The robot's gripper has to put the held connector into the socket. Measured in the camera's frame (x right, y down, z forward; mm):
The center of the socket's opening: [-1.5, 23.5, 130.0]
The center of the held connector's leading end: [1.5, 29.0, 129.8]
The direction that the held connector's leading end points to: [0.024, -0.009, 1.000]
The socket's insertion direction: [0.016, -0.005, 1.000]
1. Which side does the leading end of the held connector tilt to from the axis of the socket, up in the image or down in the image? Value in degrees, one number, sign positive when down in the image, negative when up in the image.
0

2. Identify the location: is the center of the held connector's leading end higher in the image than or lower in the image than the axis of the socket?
Lower

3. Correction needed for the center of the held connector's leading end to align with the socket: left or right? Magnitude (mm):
Left, 2.9 mm

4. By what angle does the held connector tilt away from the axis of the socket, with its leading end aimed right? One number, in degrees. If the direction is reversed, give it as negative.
0
